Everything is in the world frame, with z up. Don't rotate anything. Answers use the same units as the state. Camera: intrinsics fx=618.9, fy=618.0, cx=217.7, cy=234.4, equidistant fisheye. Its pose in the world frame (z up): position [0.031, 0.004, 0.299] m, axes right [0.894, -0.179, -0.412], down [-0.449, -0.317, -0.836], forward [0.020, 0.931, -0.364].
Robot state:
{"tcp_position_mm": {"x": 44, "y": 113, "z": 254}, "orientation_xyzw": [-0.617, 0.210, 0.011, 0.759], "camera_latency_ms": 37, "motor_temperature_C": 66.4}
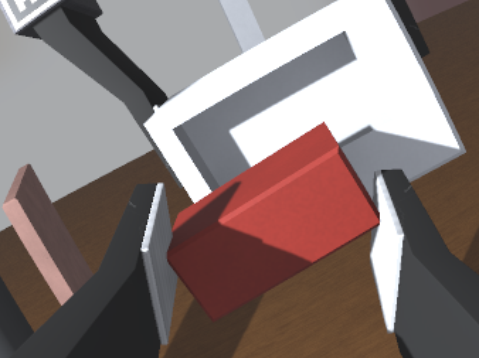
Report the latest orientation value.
[-0.617, 0.210, 0.011, 0.759]
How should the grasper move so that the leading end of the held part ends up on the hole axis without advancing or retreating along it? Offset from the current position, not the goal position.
{"x": 8, "y": -1, "z": 14}
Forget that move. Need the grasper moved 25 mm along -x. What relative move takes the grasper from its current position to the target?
{"x": -25, "y": 0, "z": 0}
